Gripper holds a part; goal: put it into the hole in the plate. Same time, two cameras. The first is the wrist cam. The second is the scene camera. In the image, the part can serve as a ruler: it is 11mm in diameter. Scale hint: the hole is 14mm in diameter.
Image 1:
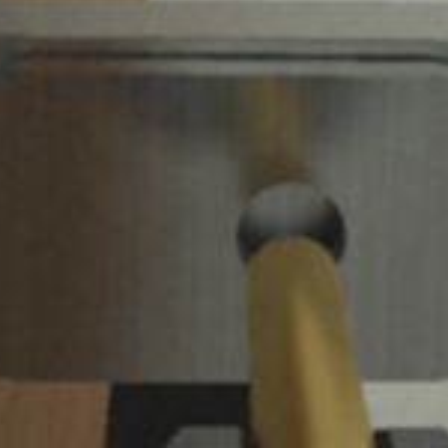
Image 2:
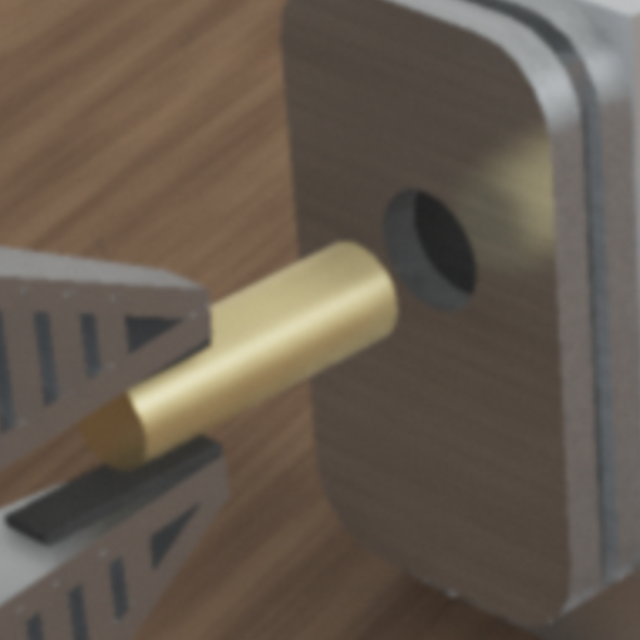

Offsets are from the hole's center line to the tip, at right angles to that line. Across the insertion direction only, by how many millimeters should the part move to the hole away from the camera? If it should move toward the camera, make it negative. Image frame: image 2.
-0.7 mm

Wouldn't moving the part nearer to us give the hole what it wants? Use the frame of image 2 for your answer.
Yes

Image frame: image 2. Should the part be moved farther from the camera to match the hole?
No
